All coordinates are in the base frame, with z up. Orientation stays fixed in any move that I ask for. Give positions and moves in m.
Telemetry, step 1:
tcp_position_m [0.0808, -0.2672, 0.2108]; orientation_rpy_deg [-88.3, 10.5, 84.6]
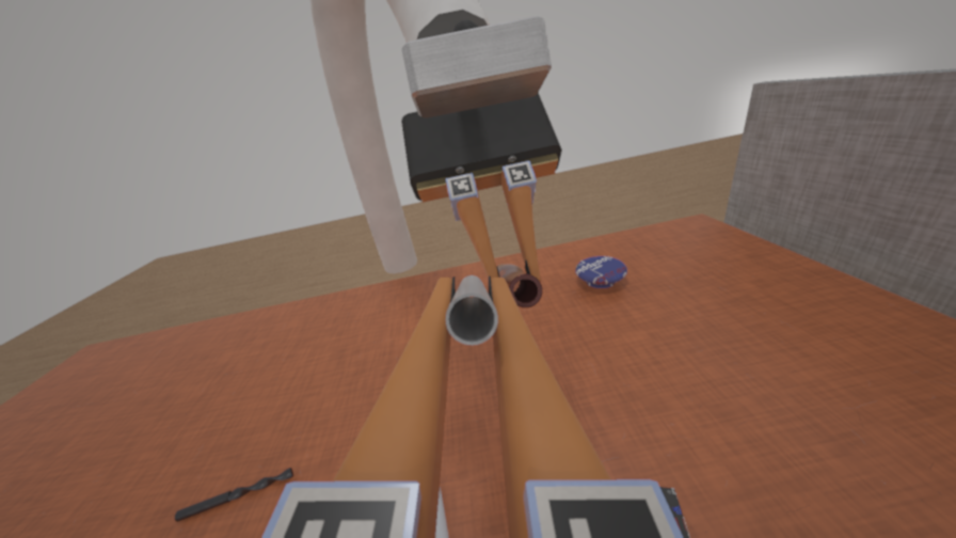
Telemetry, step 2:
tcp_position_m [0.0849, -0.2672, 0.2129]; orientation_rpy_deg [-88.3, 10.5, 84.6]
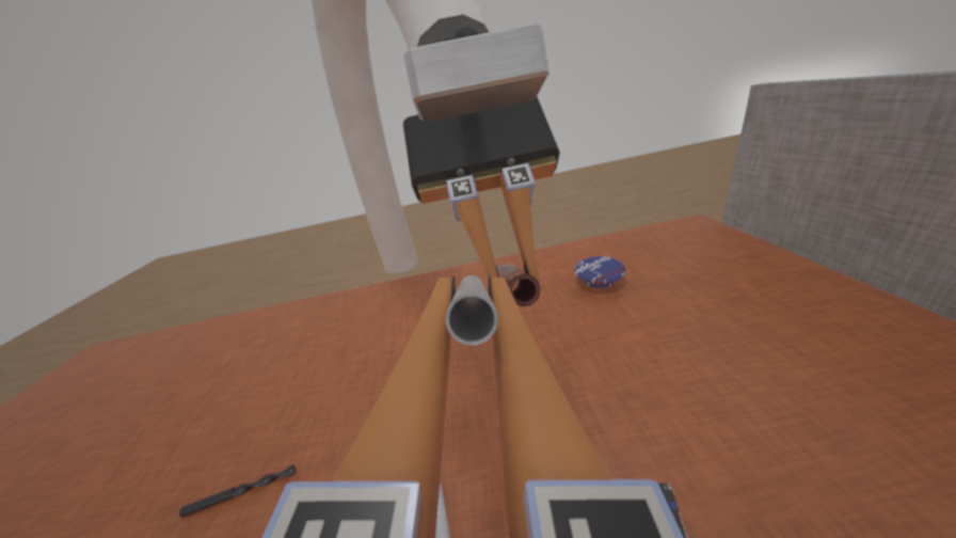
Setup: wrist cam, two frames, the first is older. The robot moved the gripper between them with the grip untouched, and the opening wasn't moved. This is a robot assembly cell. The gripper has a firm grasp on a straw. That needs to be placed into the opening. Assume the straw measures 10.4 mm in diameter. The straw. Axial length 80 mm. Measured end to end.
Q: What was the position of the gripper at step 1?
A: [0.0808, -0.2672, 0.2108]

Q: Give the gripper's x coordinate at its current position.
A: 0.0849

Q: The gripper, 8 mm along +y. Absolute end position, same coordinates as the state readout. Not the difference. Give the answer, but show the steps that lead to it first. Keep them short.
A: Now at [0.0849, -0.2672, 0.2129]
Move by [0.0000, 0.0080, 0.0000]
x: 0.0849 + 0.0000 = 0.0849
y: -0.2672 + 0.0080 = -0.2592
z: 0.2129 + 0.0000 = 0.2129
So: [0.0849, -0.2592, 0.2129]

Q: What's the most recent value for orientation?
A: [-88.3, 10.5, 84.6]
